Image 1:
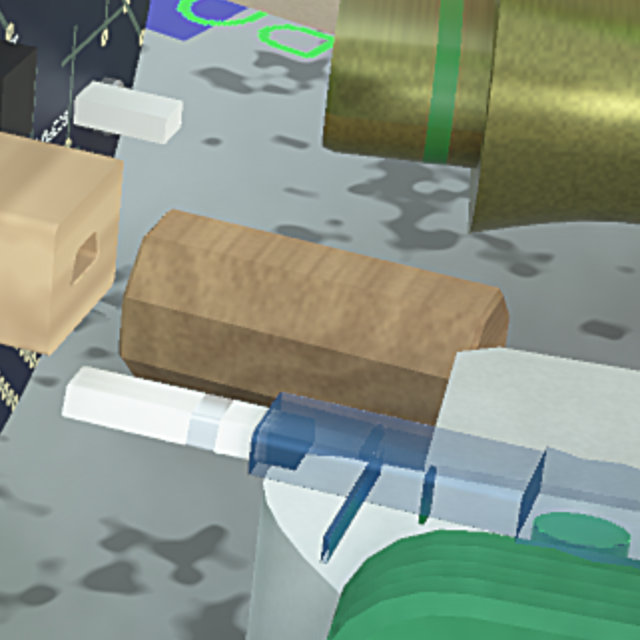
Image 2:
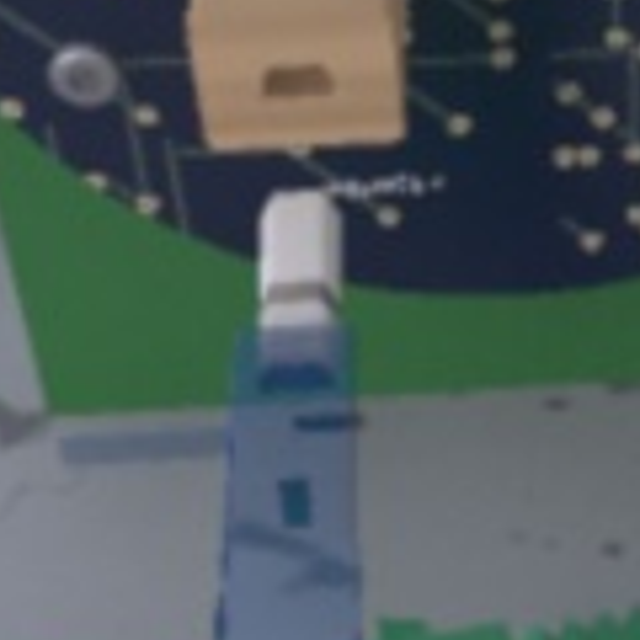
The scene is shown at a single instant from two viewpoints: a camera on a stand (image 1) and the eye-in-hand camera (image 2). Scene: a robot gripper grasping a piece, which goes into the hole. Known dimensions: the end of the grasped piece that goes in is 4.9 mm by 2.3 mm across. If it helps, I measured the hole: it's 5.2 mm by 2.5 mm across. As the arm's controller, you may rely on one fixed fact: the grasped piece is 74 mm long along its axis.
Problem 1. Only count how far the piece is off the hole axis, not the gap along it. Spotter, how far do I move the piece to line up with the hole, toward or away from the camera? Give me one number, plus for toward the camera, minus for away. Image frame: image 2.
+10.1 mm

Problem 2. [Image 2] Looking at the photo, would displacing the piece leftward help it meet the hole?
Yes

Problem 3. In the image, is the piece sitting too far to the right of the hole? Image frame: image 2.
Yes
